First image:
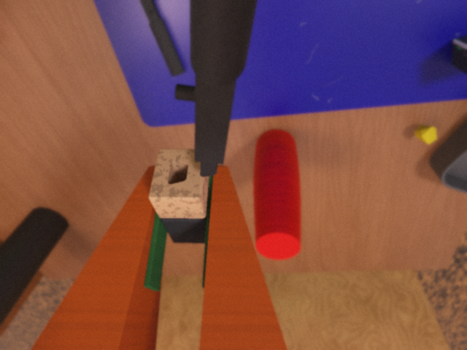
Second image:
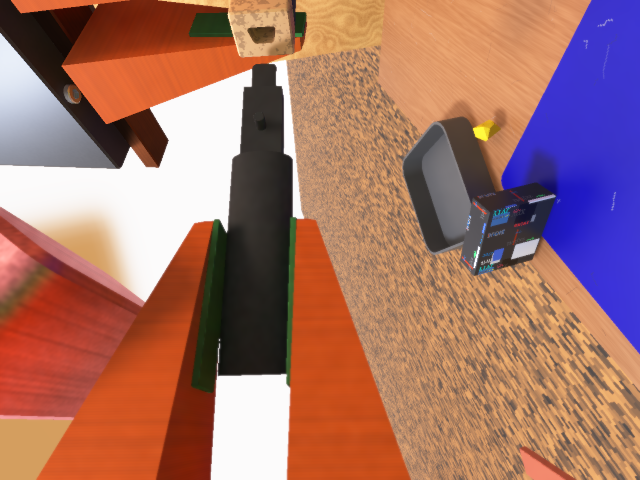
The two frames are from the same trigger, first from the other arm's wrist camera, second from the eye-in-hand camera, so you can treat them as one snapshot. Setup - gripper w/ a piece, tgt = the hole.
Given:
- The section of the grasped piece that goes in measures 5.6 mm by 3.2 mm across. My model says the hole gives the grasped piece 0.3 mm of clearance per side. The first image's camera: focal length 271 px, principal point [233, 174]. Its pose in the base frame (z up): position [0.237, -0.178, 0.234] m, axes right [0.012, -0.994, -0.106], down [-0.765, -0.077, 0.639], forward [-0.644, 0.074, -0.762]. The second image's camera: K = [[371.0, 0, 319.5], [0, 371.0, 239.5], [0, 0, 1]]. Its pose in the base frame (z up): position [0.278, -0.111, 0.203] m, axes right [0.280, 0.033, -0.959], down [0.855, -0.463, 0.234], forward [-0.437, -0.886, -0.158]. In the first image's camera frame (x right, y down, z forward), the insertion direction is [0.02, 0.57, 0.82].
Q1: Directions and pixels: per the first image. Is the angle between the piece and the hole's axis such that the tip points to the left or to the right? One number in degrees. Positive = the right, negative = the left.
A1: -8

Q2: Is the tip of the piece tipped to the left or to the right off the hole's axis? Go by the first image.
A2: Left

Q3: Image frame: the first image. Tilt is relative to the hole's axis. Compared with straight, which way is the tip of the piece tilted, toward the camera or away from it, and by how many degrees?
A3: Away from the camera, 2°

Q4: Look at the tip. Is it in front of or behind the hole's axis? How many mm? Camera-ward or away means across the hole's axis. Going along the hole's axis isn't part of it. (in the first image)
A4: 2.3 mm in front

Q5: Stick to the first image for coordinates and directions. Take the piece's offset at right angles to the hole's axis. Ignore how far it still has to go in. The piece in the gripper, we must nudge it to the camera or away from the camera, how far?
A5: Away from the camera, 2.3 mm.
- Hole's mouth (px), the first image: [178, 171]
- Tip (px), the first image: [209, 168]
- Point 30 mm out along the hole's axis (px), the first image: [130, 23]
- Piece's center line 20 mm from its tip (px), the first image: [216, 85]
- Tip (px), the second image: [265, 67]
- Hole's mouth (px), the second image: [262, 35]
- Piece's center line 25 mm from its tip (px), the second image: [262, 161]
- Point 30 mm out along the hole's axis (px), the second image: [253, 139]
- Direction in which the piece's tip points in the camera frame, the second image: [-0.02, -0.94, 0.33]
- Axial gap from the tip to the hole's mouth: 2.0 mm
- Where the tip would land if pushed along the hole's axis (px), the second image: [265, 62]
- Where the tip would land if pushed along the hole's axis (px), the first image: [210, 173]

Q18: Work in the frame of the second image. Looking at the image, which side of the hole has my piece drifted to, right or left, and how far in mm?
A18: Right, 1.3 mm
